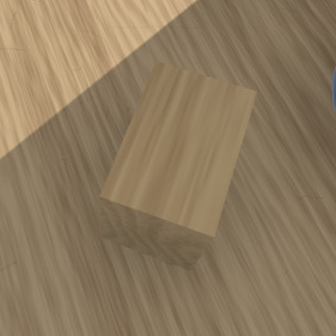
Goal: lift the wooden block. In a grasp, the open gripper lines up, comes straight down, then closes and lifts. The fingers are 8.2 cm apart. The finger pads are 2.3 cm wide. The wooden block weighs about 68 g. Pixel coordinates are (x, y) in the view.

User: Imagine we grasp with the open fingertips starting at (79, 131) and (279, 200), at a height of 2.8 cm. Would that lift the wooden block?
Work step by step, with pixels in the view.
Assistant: Way in: clear.
The fingers overlap it by 2.0 cm from their tips.
Width at the pads: 3.9 cm
Once gripped, the pads press on it head-on.
Weight: about 68 g
Center of mass: (174, 169), 0.1 cm horizontally from the middle of where it's gripped
The pads can hold that.
Answer: Yes
